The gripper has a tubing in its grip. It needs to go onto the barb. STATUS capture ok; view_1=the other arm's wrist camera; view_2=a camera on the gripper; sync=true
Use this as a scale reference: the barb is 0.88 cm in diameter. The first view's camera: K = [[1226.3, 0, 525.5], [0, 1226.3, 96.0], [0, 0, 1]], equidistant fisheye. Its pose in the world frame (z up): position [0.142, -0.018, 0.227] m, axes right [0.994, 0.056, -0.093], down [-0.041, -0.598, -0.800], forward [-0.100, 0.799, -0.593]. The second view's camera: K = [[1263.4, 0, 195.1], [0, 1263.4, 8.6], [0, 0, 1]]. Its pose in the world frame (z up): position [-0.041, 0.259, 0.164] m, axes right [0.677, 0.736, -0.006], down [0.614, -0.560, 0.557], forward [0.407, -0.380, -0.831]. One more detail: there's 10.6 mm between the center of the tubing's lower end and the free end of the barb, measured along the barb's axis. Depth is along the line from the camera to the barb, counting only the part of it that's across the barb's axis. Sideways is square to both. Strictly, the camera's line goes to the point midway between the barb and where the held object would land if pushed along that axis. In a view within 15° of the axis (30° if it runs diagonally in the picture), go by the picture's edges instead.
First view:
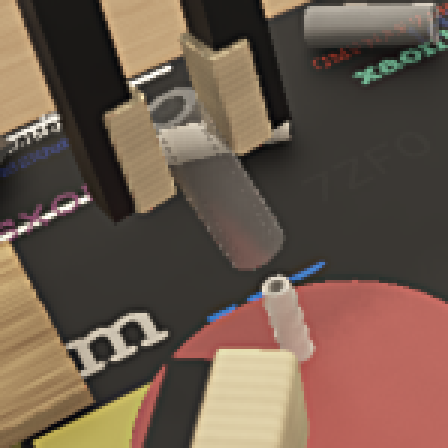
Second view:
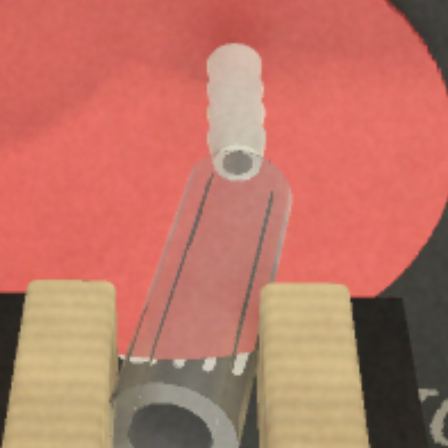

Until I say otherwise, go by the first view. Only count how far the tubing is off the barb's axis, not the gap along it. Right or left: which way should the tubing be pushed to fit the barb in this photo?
It should be pushed to the right.
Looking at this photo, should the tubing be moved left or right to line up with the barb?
It should be moved right.
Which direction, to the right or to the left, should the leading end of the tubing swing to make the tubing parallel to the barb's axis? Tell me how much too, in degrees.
Left, 12.6°
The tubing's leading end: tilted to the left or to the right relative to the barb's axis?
Right
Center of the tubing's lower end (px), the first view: [256, 247]
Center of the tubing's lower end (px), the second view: [239, 193]
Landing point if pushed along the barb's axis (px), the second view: [237, 143]
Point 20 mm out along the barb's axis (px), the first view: [256, 224]
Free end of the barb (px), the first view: [275, 285]
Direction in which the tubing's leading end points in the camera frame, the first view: [0.31, 0.74, 0.60]
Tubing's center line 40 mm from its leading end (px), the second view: [178, 406]
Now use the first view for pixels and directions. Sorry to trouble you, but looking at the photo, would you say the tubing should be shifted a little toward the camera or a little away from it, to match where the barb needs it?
toward
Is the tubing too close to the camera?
No.
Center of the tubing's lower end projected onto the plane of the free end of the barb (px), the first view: [266, 278]
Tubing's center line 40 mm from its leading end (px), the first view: [177, 125]
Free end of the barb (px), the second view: [237, 163]
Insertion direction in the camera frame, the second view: [0.01, -0.56, 0.83]
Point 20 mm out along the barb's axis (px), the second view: [240, 264]
